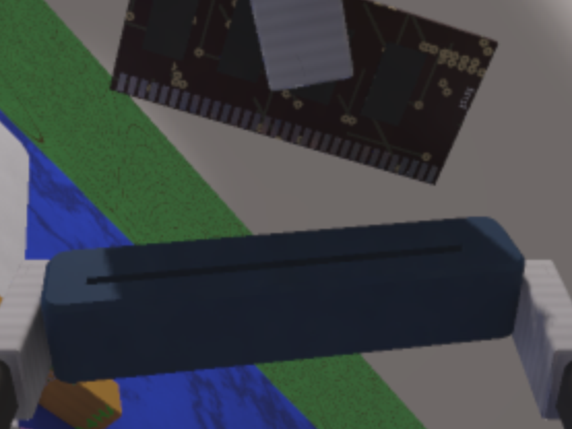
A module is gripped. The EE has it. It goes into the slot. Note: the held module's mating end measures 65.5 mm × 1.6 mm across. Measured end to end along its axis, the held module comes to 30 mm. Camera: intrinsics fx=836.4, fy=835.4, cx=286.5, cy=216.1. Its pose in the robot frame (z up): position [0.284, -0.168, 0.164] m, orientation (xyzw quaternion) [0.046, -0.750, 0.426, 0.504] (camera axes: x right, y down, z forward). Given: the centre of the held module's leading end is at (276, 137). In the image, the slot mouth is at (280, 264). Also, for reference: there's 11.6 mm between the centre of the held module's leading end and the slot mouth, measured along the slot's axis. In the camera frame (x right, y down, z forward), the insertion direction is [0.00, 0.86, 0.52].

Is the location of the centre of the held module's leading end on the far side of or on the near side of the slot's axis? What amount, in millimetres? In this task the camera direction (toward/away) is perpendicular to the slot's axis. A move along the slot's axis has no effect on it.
Far side, 26.3 mm

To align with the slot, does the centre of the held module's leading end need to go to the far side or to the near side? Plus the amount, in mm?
Near side, 26.3 mm

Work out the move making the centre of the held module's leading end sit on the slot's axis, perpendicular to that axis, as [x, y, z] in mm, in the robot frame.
[8.9, 24.4, -4.3]

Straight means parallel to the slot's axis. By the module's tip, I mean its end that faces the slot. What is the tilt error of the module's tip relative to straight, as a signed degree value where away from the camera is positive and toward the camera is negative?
-2°

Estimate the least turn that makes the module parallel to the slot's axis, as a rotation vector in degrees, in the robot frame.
[5, 17, -2]

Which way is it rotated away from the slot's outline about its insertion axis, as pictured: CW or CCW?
CW

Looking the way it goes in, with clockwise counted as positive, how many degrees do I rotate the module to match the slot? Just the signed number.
-10

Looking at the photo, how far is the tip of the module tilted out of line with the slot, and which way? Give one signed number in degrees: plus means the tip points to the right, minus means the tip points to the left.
-18°

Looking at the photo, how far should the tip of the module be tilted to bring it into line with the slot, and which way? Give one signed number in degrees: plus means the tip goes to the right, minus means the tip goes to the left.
18°

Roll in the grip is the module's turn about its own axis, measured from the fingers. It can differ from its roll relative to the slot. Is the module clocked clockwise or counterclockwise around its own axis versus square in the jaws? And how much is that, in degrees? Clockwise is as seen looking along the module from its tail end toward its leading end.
Clockwise, 1 deg

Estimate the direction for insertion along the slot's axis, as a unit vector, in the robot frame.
[-0.80, 0.19, -0.58]
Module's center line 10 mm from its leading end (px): (292, 90)
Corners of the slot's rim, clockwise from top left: (90, 277), (458, 245), (462, 251), (90, 284)
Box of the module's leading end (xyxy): [115, 89, 429, 184]
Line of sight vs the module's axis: 68 deg
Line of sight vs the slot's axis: 56 deg
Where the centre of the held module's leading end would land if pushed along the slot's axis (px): (276, 189)
